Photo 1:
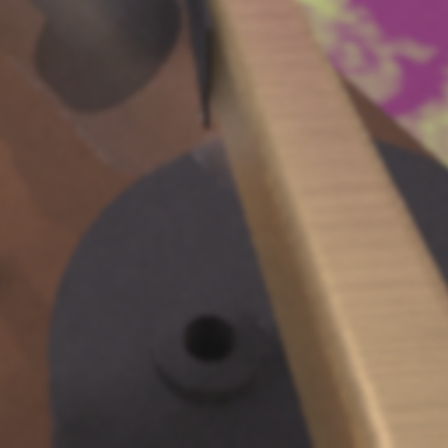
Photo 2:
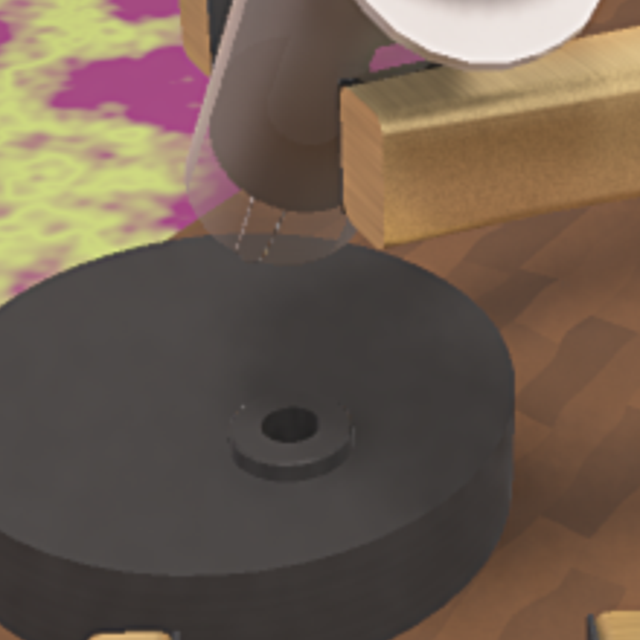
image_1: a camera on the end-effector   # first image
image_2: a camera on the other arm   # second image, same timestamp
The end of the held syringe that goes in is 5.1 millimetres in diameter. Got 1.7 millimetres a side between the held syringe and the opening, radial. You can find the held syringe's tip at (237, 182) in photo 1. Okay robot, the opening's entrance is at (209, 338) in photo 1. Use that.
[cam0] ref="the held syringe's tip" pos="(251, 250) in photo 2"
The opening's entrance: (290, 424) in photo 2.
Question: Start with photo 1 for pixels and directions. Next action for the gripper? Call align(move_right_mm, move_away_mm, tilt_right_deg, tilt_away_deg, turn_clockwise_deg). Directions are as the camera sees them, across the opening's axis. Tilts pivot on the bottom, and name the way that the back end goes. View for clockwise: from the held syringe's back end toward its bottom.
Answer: align(-3.6, -3.4, 34, 6, 0)
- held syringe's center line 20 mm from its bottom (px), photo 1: (164, 99)
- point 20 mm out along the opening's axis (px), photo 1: (212, 242)
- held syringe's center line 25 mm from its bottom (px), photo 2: (286, 161)
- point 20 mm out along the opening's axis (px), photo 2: (284, 310)
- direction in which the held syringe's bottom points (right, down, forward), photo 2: [-0.31, 0.45, 0.84]
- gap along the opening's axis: 28.6 mm
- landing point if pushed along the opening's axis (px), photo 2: (261, 415)
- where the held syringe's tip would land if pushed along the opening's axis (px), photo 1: (232, 321)
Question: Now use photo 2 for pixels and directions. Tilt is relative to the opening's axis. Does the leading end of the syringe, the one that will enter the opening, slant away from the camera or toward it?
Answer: away
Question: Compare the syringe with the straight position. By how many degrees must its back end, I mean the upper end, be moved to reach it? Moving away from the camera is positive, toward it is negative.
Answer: +32°
